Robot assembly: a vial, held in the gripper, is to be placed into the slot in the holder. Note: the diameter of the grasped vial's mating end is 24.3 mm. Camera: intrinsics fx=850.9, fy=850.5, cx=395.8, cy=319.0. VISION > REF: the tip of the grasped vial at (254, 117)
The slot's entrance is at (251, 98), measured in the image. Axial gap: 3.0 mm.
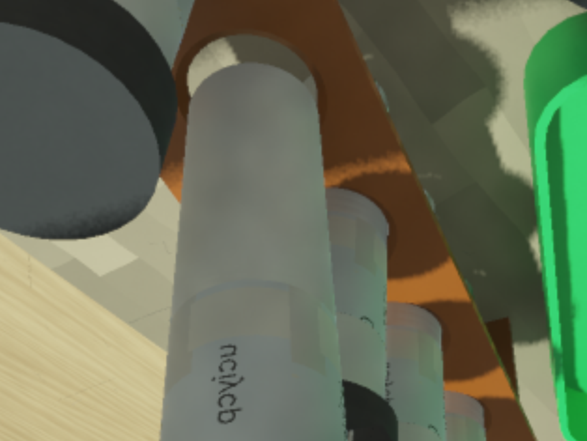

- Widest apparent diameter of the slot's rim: 134 px
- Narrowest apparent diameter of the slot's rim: 109 px
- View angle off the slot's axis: 34°
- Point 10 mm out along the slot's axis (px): (245, 129)
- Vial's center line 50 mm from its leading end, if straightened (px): (217, 309)
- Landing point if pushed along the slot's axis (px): (256, 107)

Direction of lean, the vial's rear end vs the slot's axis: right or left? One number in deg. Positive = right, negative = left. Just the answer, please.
6

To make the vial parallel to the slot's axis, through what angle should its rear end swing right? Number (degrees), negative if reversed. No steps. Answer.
-6

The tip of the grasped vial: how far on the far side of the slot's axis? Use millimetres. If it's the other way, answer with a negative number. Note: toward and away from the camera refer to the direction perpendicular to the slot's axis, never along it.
2

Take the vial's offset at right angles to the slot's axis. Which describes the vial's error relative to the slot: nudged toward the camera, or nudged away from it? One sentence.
It's nudged away from the camera.
